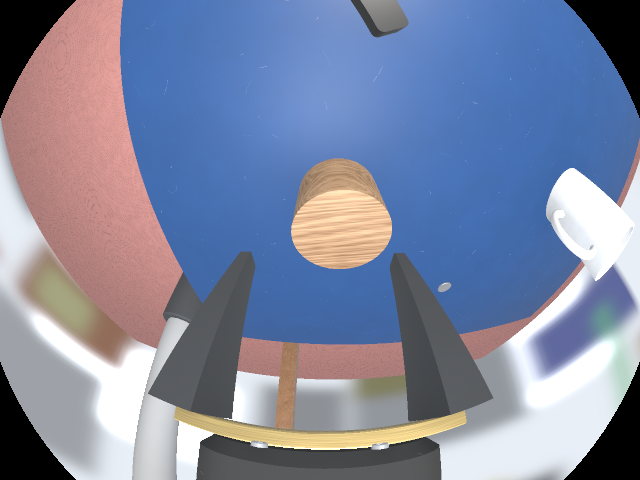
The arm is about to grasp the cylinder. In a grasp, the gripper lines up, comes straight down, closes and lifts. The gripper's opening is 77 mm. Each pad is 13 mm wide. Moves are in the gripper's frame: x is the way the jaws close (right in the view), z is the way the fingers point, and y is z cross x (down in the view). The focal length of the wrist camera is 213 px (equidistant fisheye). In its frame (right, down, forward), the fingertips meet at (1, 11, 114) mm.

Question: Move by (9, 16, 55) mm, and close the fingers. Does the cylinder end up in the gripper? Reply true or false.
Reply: true

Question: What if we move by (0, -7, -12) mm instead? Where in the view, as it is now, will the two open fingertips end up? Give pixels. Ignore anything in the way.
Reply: (244, 265) and (400, 267)

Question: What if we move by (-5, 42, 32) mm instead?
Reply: (267, 266) and (364, 267)

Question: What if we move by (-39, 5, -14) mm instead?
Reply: (189, 278) and (321, 286)

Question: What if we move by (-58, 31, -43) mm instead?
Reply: (170, 336) and (285, 355)
